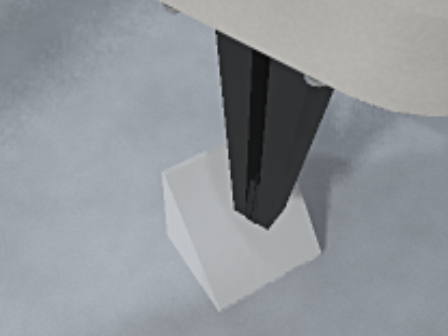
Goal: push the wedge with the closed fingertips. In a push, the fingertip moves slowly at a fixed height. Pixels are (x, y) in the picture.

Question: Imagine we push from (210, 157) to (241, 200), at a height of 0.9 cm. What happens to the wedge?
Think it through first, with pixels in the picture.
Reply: In the picture, it goes mostly down.
The center of mass is at (237, 214). Projected to the push's height, it's at (236, 222).
The push's line passes right of the center of mass.
Pushing down, right of the center of mass, turns it clockwise.
Answer: It slides, and turns clockwise by about 15° (seen from above).
